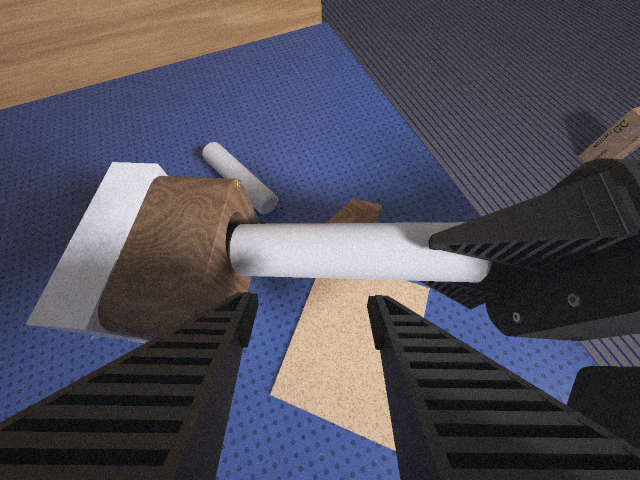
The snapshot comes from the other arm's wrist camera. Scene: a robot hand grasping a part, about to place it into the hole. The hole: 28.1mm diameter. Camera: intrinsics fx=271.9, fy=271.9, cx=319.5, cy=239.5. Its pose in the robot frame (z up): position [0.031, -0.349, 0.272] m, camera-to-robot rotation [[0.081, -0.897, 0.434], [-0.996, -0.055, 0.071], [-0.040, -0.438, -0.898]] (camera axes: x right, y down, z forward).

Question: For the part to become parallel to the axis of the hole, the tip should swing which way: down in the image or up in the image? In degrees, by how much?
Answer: 3 degrees up

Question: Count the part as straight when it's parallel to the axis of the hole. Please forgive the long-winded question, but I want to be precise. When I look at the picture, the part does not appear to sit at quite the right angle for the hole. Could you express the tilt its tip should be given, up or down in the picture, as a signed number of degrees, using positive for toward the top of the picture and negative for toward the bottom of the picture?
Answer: +3°

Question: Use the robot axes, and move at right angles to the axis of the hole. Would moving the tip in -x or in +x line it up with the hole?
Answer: +x

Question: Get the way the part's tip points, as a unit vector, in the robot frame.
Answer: [0.00, 0.99, -0.12]

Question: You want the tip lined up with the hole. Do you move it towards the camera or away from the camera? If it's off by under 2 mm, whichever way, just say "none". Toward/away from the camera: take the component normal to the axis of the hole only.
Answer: none

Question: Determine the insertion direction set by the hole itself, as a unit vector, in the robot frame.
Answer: [0.00, 1.00, 0.00]

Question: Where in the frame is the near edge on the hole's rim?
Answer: [225, 237]

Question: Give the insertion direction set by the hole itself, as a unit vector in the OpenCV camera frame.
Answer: [-1.00, -0.06, 0.07]

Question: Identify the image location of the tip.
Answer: [239, 249]

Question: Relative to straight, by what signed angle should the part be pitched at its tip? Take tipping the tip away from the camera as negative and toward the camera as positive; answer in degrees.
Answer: +6°

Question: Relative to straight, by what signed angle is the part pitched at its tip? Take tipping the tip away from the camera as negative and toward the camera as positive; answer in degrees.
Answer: -6°

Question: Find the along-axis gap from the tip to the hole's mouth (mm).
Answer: 2

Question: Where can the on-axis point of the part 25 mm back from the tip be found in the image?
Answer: [284, 250]

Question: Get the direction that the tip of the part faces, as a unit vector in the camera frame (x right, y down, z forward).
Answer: [-0.98, 0.00, 0.18]

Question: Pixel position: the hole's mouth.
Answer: [236, 238]

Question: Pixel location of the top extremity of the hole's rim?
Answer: [238, 212]

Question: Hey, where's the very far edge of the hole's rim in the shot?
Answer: [245, 239]

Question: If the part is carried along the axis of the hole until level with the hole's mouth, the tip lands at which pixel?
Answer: [236, 249]
